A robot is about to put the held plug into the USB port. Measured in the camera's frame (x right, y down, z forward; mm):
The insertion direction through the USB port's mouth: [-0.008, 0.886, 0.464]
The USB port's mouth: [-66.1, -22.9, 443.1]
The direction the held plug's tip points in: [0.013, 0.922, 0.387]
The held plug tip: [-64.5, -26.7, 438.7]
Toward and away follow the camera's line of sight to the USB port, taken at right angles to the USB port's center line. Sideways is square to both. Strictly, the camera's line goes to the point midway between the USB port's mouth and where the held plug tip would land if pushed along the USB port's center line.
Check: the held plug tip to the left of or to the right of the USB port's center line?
Right
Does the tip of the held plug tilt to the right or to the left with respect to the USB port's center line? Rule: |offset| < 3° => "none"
none
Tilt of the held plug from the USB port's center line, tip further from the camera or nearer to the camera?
Nearer
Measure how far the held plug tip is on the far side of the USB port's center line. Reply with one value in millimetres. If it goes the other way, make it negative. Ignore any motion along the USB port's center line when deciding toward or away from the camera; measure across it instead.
-2.3
